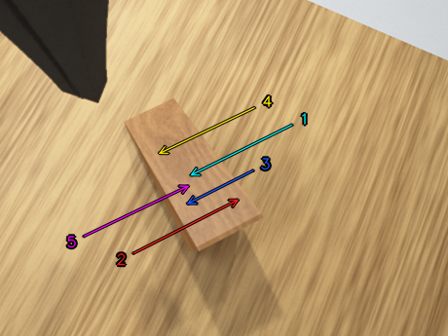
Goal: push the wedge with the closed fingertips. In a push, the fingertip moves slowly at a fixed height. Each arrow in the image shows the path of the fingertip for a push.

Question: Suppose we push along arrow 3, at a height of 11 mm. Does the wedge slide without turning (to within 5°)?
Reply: No
